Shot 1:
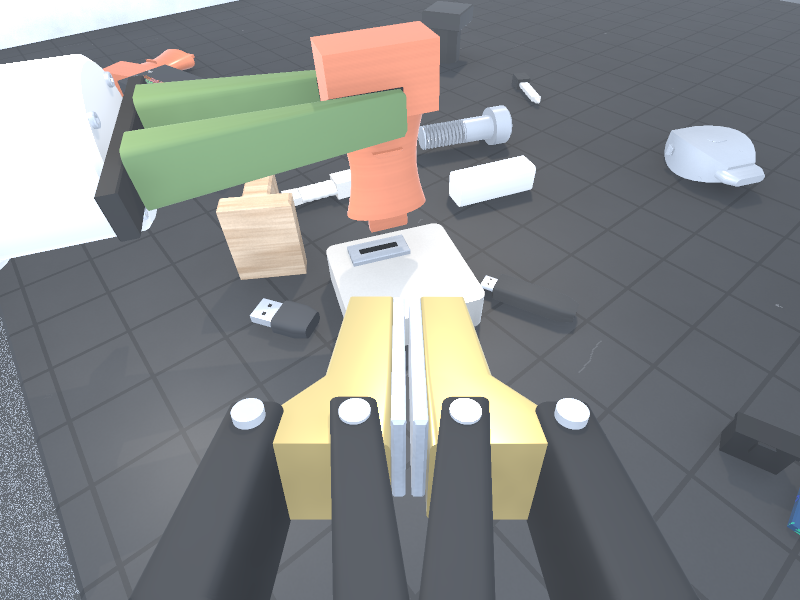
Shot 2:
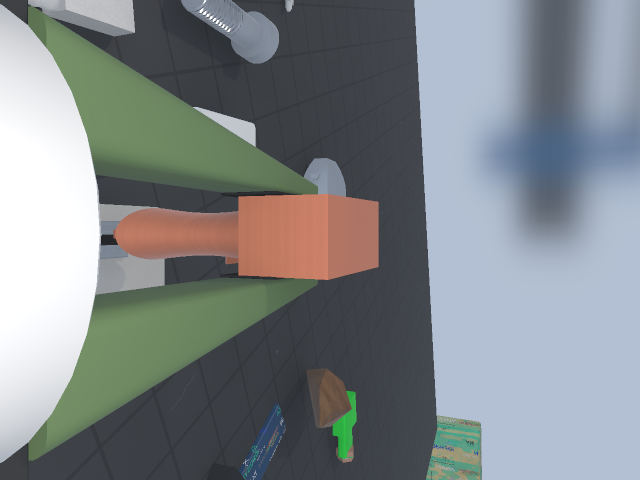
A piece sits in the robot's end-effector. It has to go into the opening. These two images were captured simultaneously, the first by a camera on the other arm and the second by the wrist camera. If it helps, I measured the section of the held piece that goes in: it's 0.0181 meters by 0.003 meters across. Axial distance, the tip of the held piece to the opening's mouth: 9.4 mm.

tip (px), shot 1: (388, 226)
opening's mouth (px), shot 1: (378, 247)
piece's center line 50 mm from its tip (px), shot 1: (380, 123)
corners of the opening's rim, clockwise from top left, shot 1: (358, 249), (395, 241), (398, 246), (360, 254)
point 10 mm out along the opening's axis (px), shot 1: (377, 231)
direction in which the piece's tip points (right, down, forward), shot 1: [0.04, 0.69, 0.72]
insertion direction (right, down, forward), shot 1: [0.02, 0.69, 0.72]
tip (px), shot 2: (132, 233)
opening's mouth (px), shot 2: (98, 240)
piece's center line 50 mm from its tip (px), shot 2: (259, 234)
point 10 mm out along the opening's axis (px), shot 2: (120, 240)
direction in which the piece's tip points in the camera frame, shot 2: [-0.92, -0.01, 0.40]
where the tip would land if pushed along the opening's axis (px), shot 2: (112, 233)
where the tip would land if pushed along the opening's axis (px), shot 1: (389, 242)
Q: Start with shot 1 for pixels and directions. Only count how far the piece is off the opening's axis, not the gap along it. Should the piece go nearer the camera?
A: Yes
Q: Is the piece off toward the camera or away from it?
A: away
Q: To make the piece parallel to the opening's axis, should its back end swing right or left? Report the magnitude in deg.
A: right, 1°
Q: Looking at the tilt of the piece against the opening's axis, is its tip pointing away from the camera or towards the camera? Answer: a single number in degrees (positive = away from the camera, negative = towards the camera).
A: 0
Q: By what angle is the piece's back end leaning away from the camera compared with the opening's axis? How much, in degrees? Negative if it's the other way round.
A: 0
